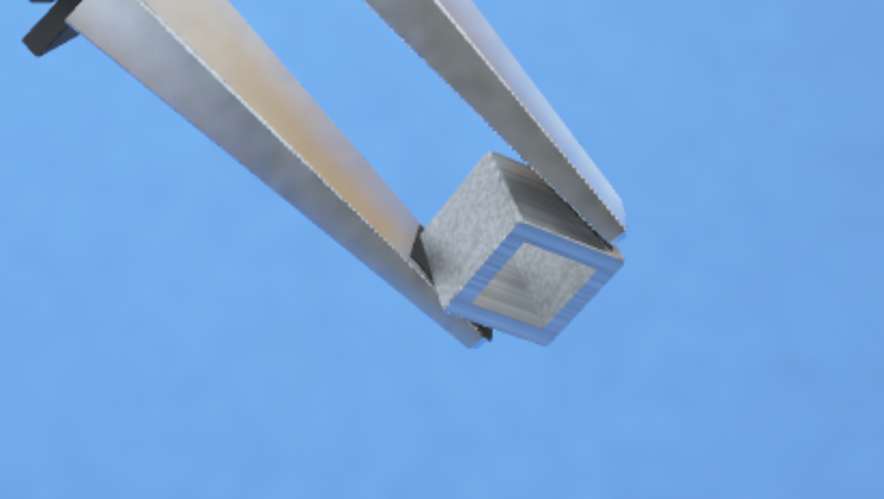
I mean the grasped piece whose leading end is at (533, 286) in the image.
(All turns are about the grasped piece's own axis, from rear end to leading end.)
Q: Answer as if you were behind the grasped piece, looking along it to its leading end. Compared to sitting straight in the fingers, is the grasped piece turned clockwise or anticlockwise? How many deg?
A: Clockwise, 14 degrees

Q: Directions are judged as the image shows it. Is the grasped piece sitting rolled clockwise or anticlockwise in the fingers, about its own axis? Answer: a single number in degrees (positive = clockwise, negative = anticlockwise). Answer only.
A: -14

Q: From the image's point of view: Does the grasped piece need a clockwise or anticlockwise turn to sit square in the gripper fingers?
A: Clockwise
